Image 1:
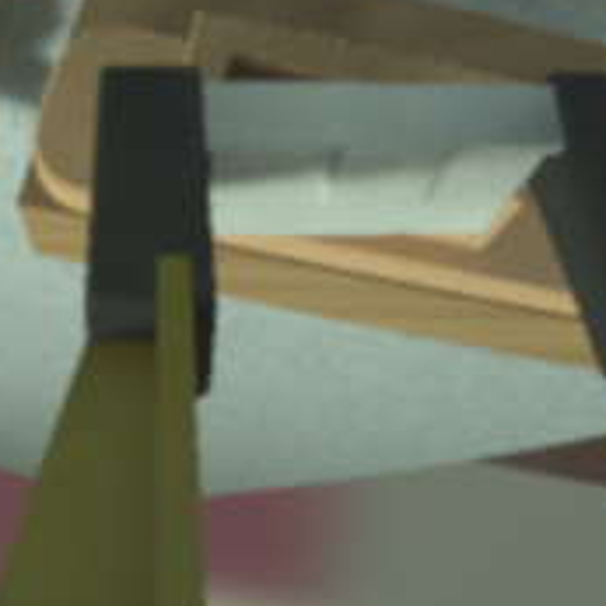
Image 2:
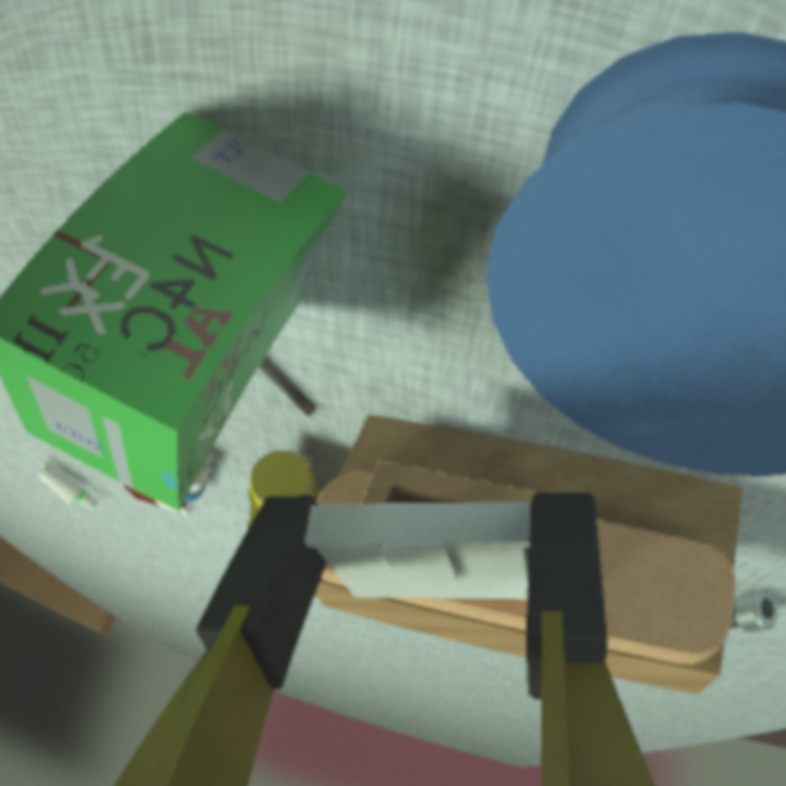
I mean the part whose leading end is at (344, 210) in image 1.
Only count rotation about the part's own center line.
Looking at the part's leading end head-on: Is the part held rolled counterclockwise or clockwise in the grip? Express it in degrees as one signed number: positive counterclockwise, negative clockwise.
0
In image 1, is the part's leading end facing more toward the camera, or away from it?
away
